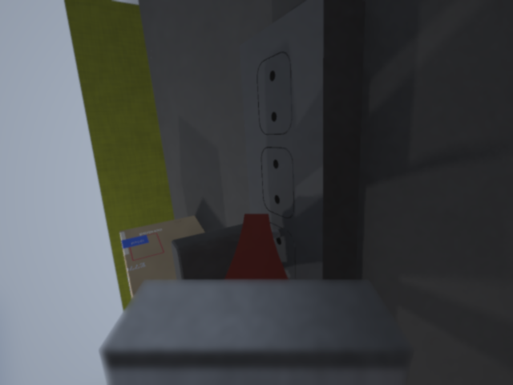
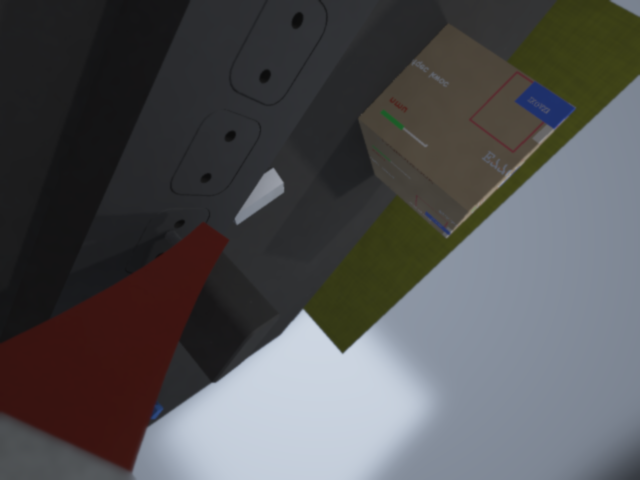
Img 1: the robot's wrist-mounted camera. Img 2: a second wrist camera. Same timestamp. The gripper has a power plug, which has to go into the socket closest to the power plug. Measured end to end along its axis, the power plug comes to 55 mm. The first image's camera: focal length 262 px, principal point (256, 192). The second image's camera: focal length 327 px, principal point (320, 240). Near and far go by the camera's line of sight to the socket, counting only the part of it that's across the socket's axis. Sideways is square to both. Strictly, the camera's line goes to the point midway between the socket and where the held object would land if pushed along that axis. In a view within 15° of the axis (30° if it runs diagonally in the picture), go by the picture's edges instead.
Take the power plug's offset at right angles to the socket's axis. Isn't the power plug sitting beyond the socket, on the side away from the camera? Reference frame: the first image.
No
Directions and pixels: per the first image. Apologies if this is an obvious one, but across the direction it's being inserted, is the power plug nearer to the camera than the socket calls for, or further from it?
nearer
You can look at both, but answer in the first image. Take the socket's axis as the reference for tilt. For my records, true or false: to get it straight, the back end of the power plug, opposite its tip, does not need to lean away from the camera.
True
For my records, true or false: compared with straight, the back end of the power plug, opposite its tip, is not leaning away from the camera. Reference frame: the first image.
False
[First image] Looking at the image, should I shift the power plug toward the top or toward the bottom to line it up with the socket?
Shift it toward the bottom of the image.
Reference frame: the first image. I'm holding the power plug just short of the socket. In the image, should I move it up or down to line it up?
down
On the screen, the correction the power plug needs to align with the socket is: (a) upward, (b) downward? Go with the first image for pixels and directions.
(b) downward
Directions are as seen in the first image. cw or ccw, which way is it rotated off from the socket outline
ccw
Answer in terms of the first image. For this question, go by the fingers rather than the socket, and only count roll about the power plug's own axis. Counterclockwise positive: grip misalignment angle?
+12°
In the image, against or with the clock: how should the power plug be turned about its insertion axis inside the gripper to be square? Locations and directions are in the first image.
with the clock
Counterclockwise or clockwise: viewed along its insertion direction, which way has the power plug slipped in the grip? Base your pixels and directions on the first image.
It has slipped counterclockwise in the grip.
